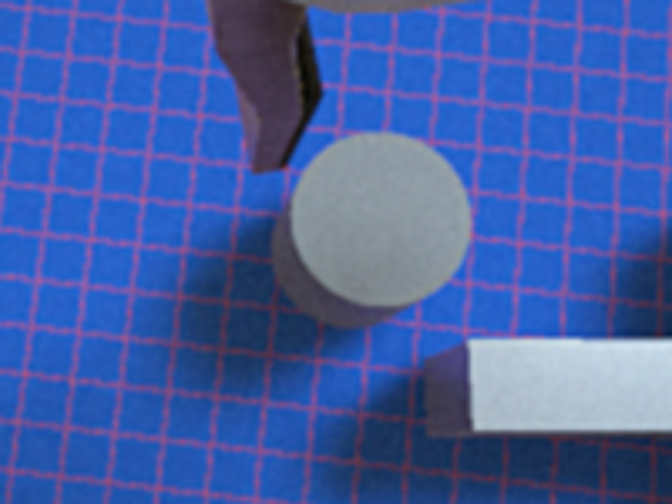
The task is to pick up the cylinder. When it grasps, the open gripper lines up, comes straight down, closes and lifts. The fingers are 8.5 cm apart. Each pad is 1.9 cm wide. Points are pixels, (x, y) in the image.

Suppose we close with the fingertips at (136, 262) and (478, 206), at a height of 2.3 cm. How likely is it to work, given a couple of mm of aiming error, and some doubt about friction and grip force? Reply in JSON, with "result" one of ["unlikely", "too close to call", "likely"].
{"result": "likely"}
